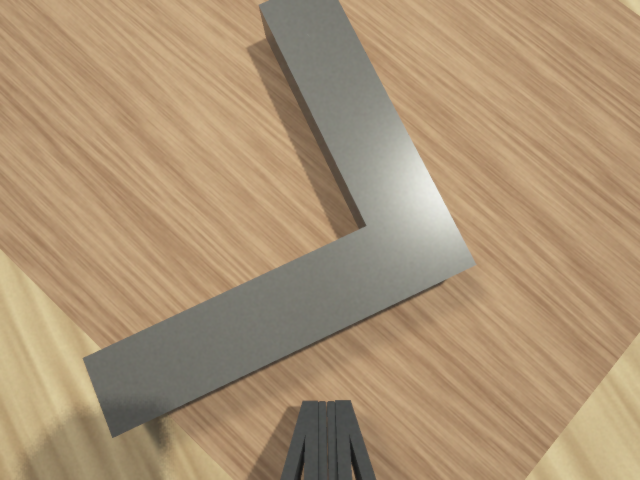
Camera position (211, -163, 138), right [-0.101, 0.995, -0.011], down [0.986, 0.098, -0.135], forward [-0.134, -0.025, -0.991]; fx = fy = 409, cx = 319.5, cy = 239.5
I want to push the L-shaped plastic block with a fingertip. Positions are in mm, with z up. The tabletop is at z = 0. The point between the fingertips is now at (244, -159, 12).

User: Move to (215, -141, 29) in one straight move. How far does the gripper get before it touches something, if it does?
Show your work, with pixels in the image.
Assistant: Path of the gripper's tip: (326, 407) to (406, 319)
Height above the table: 12 mm to 29 mm
Nothing is in the way.
Answer: All the way

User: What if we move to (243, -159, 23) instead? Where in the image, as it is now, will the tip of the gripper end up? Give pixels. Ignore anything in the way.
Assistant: (326, 418)

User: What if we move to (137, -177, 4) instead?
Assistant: (303, 77)

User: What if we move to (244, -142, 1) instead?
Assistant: (377, 404)

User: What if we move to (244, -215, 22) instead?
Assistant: (123, 395)
